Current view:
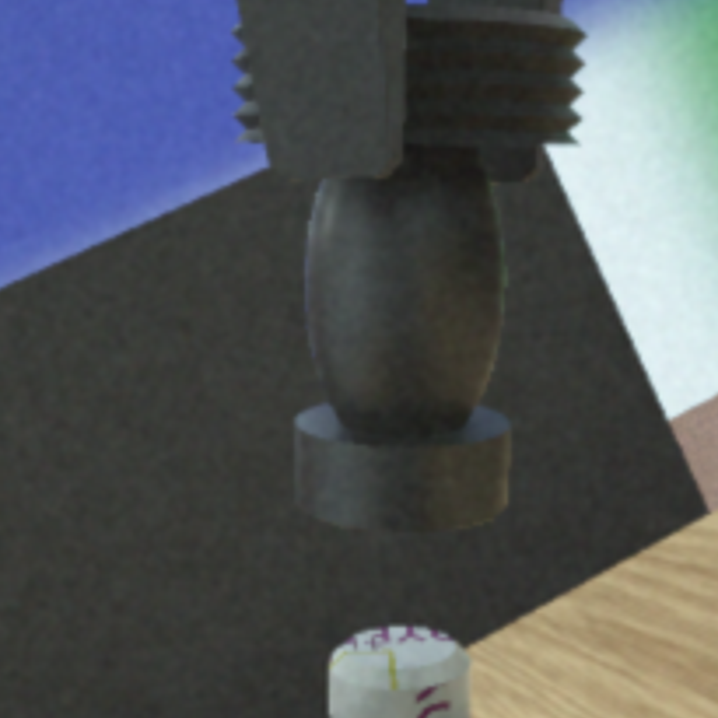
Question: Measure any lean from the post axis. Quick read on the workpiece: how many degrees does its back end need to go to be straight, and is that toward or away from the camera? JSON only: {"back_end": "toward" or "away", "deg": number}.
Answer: {"back_end": "away", "deg": 3.2}
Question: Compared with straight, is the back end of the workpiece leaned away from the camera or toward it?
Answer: Toward the camera
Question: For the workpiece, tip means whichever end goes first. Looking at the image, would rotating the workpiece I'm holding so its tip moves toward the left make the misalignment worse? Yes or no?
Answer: Yes
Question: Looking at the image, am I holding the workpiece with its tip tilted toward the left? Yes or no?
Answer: Yes
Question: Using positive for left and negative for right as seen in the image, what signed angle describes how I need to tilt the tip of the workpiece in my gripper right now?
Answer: -1.9°
